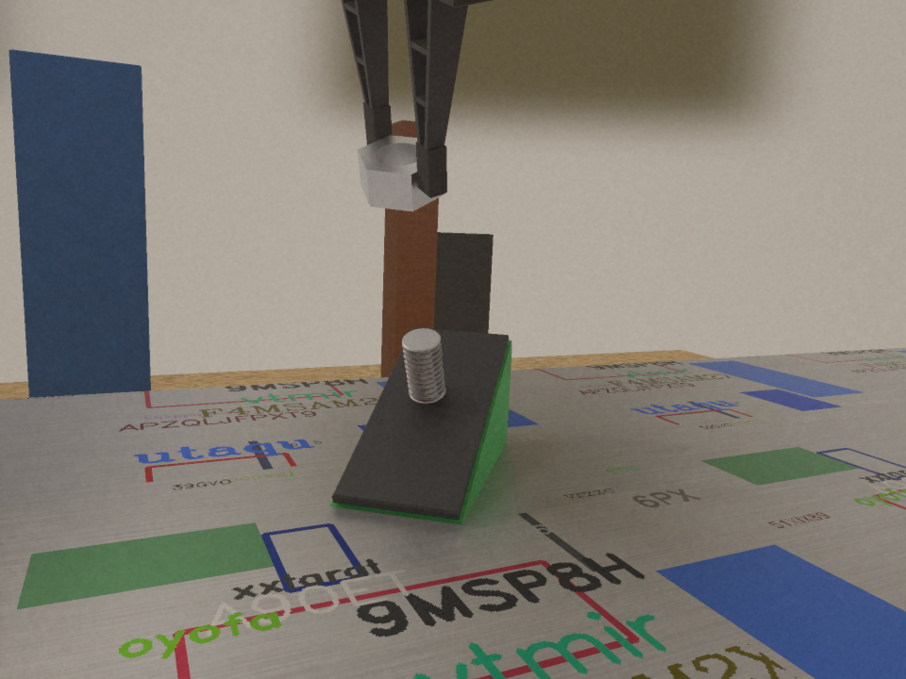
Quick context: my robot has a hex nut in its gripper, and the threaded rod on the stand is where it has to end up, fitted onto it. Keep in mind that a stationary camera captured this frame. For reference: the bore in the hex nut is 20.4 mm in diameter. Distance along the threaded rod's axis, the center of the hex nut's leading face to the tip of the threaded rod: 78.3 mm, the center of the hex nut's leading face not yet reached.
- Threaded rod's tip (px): [421, 338]
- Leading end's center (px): [402, 190]
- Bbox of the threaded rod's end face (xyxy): [403, 328, 439, 349]
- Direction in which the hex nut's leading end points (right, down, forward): [0.00, 0.75, 0.66]
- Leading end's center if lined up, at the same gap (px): [403, 191]
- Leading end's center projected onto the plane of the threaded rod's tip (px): [419, 337]
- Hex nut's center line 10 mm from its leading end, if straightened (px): [399, 168]
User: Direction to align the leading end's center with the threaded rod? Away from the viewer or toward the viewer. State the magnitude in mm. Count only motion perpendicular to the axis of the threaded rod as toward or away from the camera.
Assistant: 1.0 mm toward
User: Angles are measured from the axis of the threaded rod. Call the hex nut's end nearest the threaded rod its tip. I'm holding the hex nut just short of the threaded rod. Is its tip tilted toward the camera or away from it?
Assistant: Away from the camera.
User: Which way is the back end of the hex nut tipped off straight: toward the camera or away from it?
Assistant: The back end is tipped toward the camera.
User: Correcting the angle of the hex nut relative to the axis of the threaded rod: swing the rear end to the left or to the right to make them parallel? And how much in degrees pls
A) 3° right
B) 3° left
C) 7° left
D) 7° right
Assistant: B
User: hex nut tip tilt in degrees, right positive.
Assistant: -3
